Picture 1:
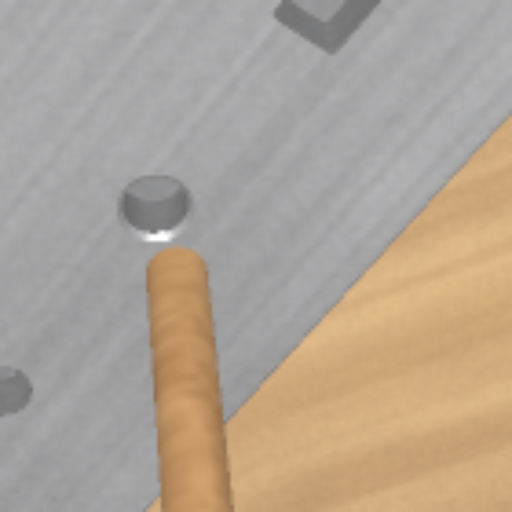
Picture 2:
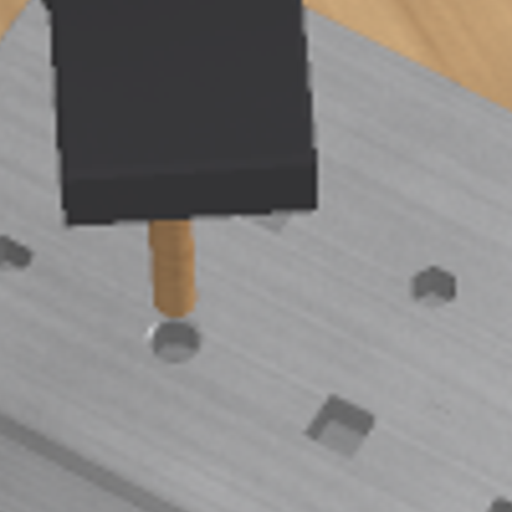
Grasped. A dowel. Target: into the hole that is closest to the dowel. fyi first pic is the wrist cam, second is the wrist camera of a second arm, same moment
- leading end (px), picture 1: (176,270)
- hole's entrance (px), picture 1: (155,208)
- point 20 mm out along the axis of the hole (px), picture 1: (167,365)
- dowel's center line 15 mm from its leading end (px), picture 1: (187,395)
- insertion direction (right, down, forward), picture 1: [0.00, -0.54, 0.84]
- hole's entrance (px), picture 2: (174,338)
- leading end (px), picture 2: (174,301)
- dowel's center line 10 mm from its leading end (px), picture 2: (171,245)
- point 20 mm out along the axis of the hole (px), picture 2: (167,228)
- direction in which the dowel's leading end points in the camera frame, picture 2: [0.00, 0.30, 0.95]
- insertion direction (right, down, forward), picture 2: [0.00, 0.30, 0.95]
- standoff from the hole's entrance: 9 mm
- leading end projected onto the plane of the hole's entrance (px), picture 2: (177,347)
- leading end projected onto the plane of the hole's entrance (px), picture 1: (170,205)
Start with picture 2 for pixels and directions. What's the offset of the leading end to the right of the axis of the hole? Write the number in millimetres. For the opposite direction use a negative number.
0
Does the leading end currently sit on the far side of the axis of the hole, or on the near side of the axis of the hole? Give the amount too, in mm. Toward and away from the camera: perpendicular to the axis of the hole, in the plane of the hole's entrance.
1 mm to the near side
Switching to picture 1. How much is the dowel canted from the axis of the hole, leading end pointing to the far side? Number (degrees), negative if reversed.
0
